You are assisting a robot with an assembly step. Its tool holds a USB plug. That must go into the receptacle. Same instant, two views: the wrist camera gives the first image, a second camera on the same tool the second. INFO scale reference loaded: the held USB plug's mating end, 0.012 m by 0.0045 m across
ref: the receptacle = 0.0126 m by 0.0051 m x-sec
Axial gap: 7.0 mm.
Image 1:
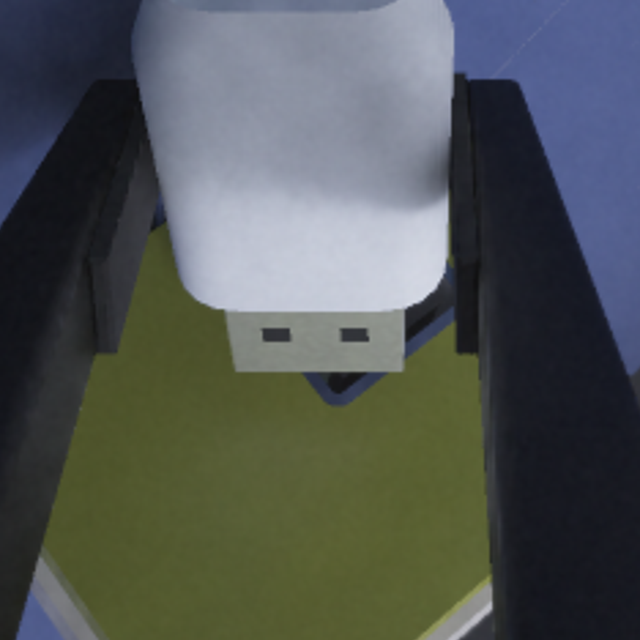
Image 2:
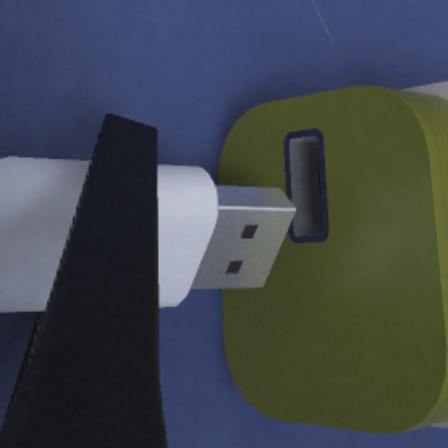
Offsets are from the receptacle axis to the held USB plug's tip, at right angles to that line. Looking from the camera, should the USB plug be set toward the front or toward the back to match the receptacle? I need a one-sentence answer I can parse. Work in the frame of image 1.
It should be set toward the back.
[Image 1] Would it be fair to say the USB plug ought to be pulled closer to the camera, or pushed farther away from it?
pushed
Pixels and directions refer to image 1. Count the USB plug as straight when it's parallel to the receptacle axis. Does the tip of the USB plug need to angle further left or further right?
Further left
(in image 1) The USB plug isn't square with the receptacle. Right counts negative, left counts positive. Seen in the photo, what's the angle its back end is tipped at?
9°
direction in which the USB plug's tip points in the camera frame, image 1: [0.00, 0.65, 0.76]
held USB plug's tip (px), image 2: (272, 237)
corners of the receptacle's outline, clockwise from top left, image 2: (288, 139), (317, 135), (323, 234), (294, 236)
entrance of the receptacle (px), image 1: (380, 321)
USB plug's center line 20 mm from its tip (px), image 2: (127, 236)
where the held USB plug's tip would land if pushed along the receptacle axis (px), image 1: (313, 373)
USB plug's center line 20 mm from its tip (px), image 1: (306, 190)
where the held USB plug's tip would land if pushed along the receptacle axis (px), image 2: (309, 237)
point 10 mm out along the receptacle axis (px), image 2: (252, 183)
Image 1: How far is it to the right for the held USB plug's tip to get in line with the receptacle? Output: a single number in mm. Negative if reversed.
3.8
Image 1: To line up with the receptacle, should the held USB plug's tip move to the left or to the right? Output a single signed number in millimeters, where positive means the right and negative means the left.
3.8
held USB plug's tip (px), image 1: (320, 344)
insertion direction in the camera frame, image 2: [0.72, 0.16, 0.67]
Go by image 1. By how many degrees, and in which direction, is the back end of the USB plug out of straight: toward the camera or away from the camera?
9°, away from the camera
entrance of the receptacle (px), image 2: (305, 185)
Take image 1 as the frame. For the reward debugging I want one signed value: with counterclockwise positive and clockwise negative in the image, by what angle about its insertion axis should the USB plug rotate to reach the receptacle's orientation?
40°
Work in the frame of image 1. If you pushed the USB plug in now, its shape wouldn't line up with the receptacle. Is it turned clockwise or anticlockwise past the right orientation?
It's turned clockwise past it.
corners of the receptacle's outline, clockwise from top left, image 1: (295, 344), (421, 249), (462, 298), (336, 397)
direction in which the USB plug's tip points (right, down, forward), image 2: [0.85, 0.13, 0.51]
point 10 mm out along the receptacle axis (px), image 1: (394, 276)
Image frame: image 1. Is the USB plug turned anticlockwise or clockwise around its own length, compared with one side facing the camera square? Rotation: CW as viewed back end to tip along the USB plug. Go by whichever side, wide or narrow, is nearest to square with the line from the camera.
clockwise
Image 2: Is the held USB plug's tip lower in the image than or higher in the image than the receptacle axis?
lower
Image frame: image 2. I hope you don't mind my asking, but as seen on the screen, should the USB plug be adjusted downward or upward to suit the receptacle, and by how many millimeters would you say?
Upward, 6.5 mm
